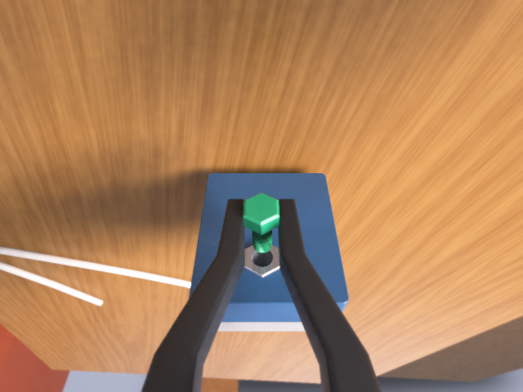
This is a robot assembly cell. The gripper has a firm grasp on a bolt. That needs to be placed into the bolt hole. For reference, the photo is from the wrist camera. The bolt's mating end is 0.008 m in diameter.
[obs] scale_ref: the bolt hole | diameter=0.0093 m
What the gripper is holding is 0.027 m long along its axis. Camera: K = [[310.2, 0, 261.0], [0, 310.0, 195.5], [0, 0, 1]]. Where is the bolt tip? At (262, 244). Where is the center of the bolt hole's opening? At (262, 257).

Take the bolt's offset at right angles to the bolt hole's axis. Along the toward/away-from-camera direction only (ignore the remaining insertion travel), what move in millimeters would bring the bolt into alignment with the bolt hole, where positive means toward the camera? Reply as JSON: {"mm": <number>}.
{"mm": 1}
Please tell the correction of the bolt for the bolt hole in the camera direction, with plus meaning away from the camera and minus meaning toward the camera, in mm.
-1 mm
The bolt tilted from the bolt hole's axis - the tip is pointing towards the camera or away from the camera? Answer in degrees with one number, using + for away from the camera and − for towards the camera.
3
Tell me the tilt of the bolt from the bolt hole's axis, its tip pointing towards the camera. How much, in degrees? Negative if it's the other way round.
-3
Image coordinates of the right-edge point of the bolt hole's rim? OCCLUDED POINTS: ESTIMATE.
(273, 257)
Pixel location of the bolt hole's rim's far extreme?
(262, 248)
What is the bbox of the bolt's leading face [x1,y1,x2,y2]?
[253, 236, 271, 253]
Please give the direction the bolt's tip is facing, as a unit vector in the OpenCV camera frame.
[0.02, 0.62, 0.78]
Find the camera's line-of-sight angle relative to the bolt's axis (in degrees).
29°
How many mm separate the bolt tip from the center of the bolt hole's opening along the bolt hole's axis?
8 mm
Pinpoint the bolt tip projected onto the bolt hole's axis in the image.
(262, 247)
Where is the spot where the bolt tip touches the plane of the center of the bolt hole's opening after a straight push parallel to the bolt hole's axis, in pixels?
(262, 255)
